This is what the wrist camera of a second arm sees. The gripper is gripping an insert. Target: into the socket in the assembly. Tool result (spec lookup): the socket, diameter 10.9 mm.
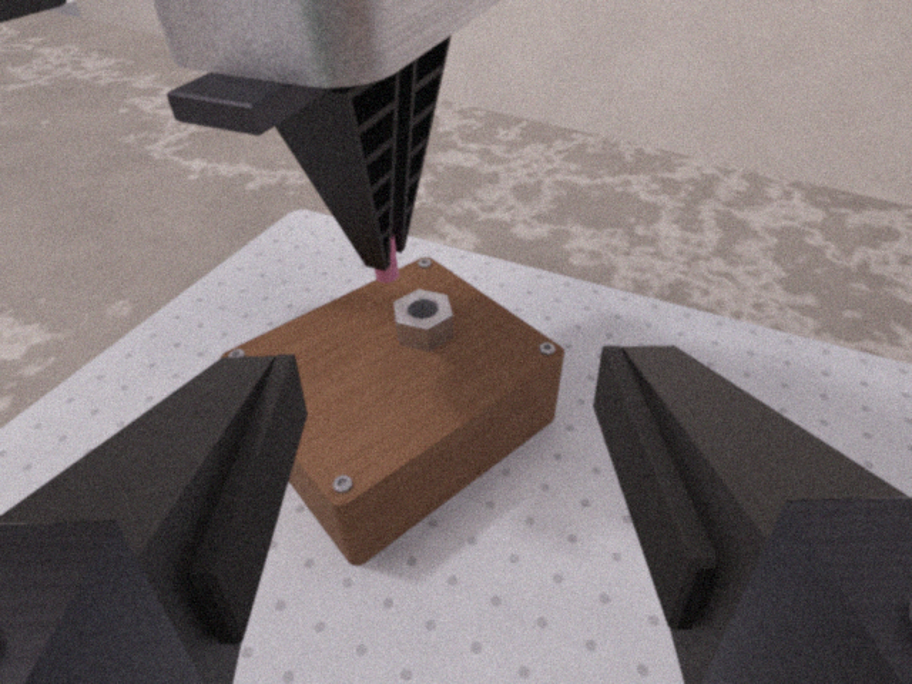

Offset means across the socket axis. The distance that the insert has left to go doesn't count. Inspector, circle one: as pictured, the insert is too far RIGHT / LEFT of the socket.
Left
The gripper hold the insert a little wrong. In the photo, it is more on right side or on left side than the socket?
Left side
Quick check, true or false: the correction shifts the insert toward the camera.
True
